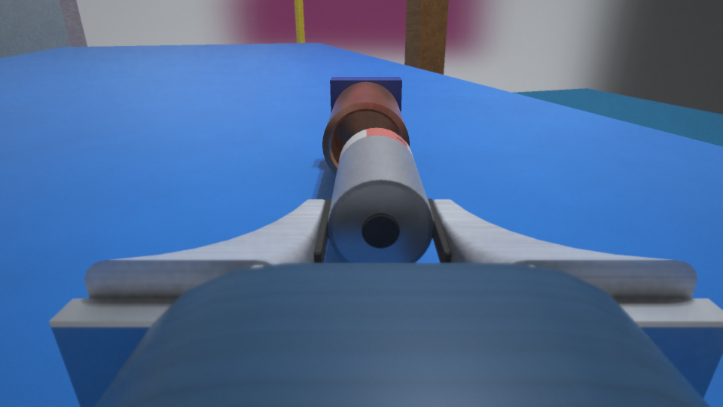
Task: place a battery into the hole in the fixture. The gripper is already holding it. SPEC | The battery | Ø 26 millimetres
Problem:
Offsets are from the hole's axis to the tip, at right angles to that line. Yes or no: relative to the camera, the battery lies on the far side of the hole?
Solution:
Yes

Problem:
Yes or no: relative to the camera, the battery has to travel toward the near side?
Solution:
Yes

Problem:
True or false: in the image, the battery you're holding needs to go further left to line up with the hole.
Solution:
True

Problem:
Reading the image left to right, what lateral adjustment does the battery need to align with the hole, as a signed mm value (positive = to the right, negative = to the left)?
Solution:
-3.5 mm
